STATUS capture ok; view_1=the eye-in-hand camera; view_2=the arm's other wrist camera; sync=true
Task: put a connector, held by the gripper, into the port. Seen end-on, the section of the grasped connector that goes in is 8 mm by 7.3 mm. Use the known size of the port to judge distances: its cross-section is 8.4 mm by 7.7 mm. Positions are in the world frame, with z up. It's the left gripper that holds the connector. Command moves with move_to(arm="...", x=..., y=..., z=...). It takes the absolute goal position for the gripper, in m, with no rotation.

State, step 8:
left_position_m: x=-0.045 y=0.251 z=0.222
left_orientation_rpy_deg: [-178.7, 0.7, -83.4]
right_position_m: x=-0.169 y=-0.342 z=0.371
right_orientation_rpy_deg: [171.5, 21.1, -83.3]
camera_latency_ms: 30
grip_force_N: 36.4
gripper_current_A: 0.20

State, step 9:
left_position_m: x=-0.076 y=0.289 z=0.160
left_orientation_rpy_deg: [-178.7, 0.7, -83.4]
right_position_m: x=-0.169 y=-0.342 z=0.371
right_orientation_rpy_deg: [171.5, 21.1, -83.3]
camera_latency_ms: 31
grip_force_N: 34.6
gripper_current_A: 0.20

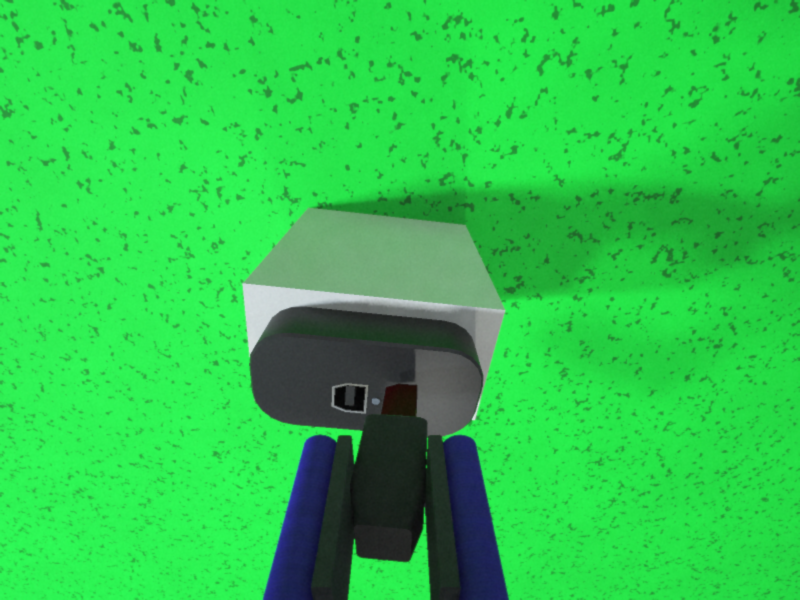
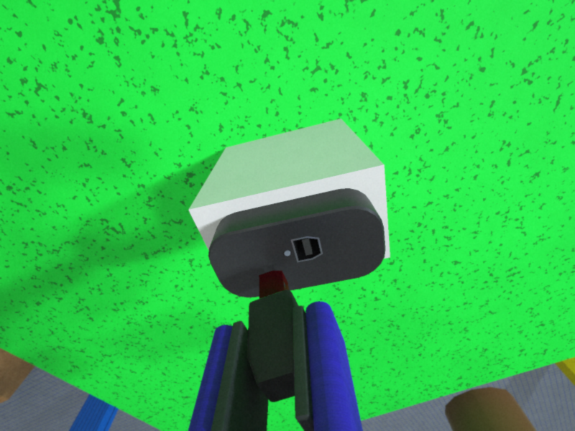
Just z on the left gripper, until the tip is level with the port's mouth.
move_to(arm="left", x=-0.076, y=0.289, z=0.156)
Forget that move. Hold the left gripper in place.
move_to(arm="left", x=-0.076, y=0.289, z=0.160)
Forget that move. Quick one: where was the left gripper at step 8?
x=-0.045 y=0.251 z=0.222
